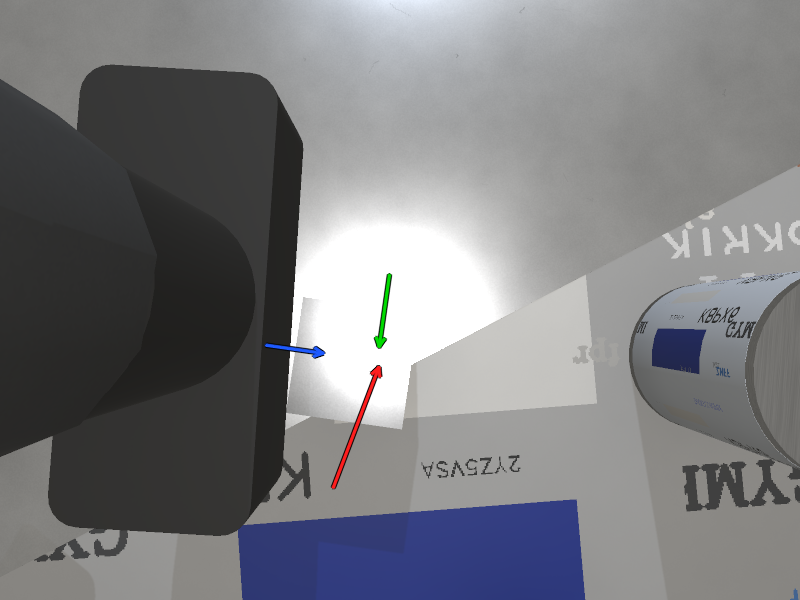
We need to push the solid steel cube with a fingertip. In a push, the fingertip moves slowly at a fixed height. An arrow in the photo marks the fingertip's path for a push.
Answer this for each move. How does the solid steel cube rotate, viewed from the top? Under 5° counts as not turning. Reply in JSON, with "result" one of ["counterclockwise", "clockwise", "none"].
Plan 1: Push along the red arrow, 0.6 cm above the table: {"result": "counterclockwise"}
